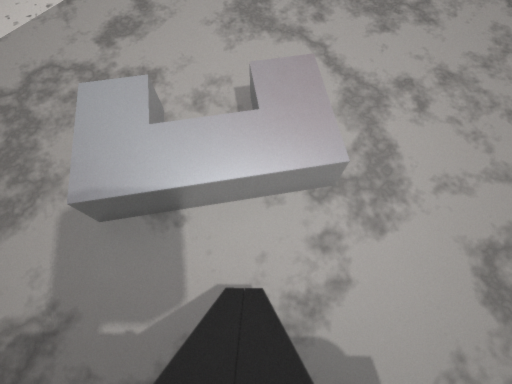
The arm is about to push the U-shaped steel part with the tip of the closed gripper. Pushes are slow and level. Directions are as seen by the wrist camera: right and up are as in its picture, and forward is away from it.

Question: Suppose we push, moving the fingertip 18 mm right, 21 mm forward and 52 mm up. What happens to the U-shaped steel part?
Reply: It slides, and turns counterclockwise by about 15° (seen from above).

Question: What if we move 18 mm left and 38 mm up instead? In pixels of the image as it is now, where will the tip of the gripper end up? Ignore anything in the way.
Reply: (191, 188)
